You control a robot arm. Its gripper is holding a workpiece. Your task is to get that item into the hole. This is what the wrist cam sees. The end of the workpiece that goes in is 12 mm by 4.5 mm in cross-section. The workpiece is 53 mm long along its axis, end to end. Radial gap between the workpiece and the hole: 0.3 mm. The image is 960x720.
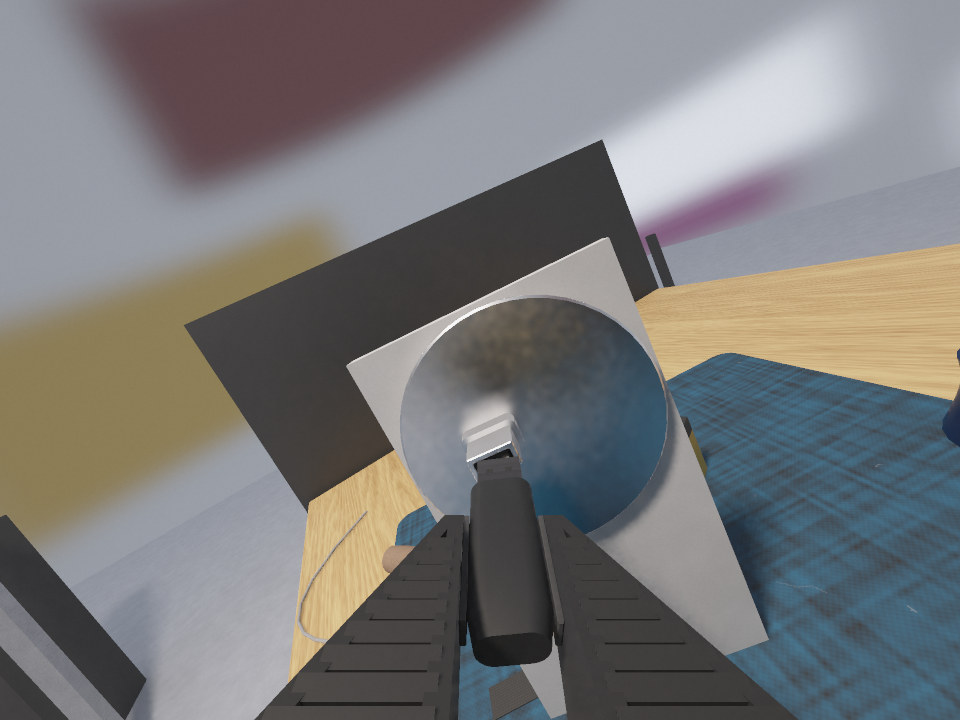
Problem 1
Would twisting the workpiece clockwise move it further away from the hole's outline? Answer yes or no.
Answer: Yes
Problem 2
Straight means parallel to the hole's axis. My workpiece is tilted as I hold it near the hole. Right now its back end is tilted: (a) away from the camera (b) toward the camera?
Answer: a
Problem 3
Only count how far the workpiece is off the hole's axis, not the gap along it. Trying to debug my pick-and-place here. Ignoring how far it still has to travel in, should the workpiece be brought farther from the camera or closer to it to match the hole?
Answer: Farther
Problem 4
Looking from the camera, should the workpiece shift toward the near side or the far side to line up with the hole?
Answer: Far side
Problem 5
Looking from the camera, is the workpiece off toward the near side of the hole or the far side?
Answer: Near side
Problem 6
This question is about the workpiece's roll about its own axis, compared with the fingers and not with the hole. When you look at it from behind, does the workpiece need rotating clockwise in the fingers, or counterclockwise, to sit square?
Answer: clockwise
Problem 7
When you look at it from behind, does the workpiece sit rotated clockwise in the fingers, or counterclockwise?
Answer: counterclockwise
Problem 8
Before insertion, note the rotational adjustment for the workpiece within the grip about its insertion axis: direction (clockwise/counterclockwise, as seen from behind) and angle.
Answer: Clockwise, 8°
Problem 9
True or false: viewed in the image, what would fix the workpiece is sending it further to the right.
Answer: False
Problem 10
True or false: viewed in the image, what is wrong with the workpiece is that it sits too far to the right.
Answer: True
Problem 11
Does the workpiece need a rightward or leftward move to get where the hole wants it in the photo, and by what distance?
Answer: Leftward, 1 mm
